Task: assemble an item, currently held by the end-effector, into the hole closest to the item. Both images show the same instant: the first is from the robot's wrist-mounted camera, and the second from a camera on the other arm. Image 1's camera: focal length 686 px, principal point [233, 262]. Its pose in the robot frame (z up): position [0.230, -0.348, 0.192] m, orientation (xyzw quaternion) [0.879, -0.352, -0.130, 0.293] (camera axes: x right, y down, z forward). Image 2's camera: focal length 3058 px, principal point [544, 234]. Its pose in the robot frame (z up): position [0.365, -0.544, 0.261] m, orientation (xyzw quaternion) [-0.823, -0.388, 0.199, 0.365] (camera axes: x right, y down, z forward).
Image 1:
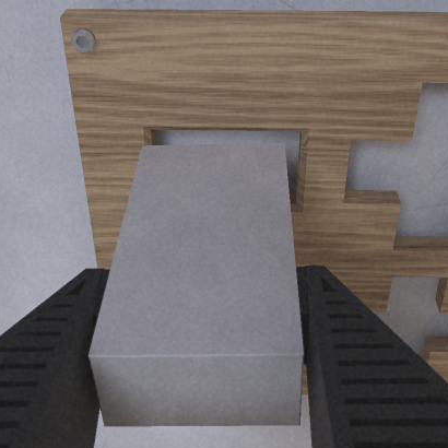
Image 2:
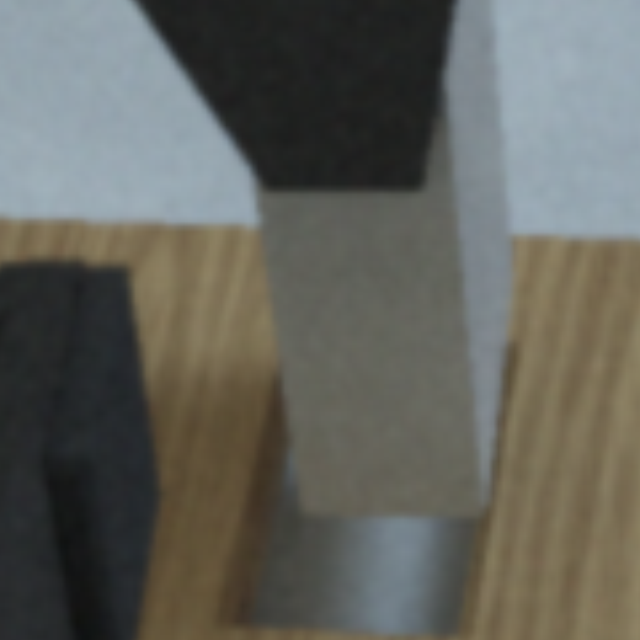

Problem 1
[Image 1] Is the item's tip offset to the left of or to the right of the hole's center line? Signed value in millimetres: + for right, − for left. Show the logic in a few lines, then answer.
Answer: Leading end at [214, 175], hole at [226, 171]
Gap along the axis ≈ 10.9 mm
Pushed straight in, it lands at [216, 156]
Its miss has a component of 10.7 px left
Scale that way ≈ 3.41 px/mm
Offset = 10.7 / 3.41 = 3.1 mm
Final answer: -3.1

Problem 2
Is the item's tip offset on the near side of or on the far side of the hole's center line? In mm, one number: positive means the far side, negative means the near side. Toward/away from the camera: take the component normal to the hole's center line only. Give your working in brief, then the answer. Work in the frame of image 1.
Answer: Image 1: leading end at [214, 175], hole at [226, 171]
Image 2: leading end at [412, 392], hole at [373, 477]
Let g be the gap along the axis, d the offset away from image 1's camera, and s the offset to the right in image 1
s ≈ -3.1 mm
In image 1 it looks 1.4 mm out along the axis: 0.5 g + 0.87 d + 0.01 s = 1.4
In image 2 it looks 8.8 mm out along the axis: 0.71 g + 0.21 d - 0.68 s = 8.8
Solving: g = 10.8 mm, d = -4.5 mm
Final answer: -4.5

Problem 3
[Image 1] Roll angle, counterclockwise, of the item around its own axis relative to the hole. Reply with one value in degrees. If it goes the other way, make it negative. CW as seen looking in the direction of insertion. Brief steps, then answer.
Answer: Across its leading end, its midline runs from [146, 176] to [284, 174]
Matched to the hole, that would run from [145, 174] to [284, 176]
So it's rolled about 2° counterclockwise
Final answer: 2

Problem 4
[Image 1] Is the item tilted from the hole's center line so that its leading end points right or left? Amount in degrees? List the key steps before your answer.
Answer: Leading end at [214, 175]
50 mm back along its center line: [206, 291]
If it were straight, that would be at [204, 290]
The difference has a component of 1.5 px right
At about 4.53 px/mm, that's 1.5 / 4.53 = 0.3 mm
Its rear end leans asin(0.3 / 50) = 0° that way
Final answer: 0°
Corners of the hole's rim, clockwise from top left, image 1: [150, 132], [302, 134], [297, 207], [155, 205]
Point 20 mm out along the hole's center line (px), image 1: [223, 208]
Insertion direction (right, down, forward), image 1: [0.02, -0.61, 0.79]
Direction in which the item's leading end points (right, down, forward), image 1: [0.02, -0.61, 0.79]
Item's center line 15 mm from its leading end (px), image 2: [401, 293]
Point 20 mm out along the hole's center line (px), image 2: [358, 348]
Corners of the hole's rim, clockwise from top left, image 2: [298, 343], [502, 350], [457, 625], [233, 615]
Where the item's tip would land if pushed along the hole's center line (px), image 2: [419, 461]
